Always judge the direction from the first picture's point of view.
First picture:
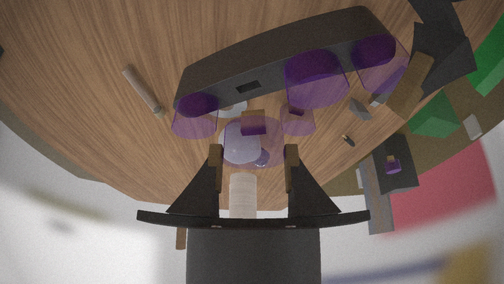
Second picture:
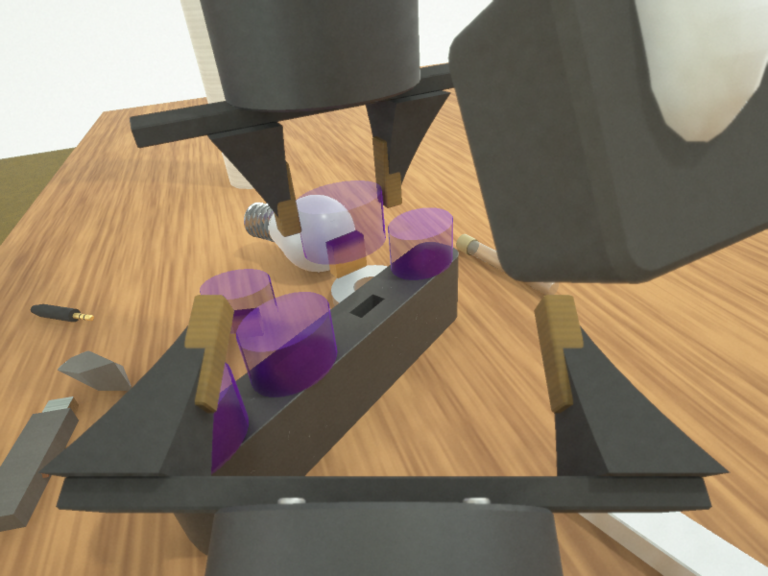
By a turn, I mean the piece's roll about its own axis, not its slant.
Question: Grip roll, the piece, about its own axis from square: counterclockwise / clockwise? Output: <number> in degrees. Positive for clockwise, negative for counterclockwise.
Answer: -9

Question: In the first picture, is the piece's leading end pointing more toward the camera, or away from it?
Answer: away
